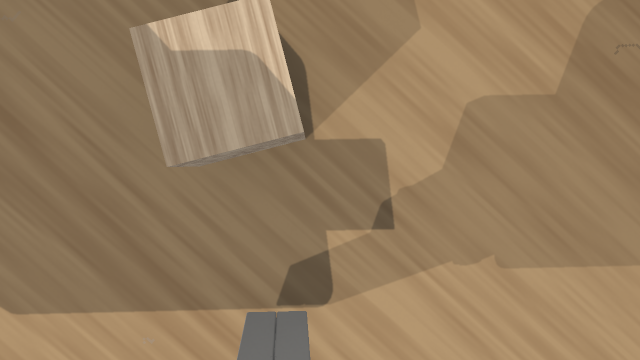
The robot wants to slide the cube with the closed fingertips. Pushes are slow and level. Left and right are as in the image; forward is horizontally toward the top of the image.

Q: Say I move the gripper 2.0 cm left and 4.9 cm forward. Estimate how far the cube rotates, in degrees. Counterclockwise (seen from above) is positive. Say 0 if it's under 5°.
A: -17

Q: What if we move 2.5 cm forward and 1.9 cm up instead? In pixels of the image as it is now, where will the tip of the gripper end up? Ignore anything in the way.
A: (271, 246)
